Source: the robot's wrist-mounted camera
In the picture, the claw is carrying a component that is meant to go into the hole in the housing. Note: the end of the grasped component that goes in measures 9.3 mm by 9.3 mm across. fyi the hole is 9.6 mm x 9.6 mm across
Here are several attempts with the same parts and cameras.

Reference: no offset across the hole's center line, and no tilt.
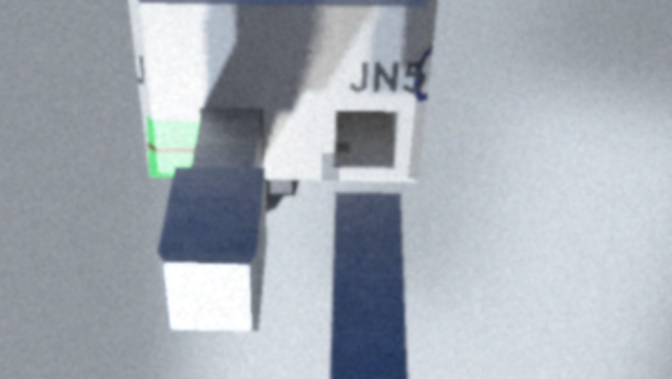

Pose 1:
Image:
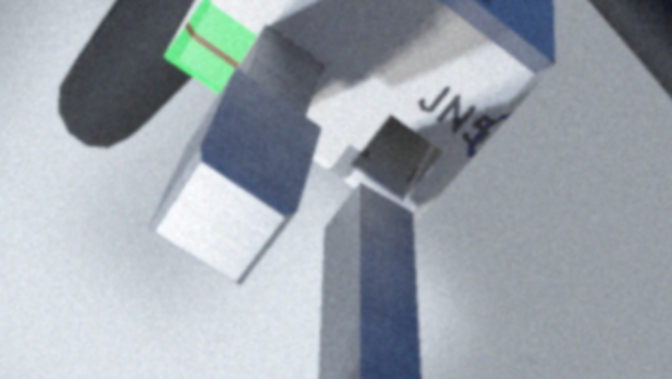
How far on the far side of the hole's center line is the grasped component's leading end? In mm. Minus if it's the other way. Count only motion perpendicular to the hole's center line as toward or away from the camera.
5.6
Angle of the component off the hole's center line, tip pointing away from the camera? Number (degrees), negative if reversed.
-3.1
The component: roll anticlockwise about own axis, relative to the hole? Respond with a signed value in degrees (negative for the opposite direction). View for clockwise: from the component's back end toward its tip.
0.8
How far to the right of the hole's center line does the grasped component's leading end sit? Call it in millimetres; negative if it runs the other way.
-2.5
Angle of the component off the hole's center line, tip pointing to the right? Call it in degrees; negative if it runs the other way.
-7.0
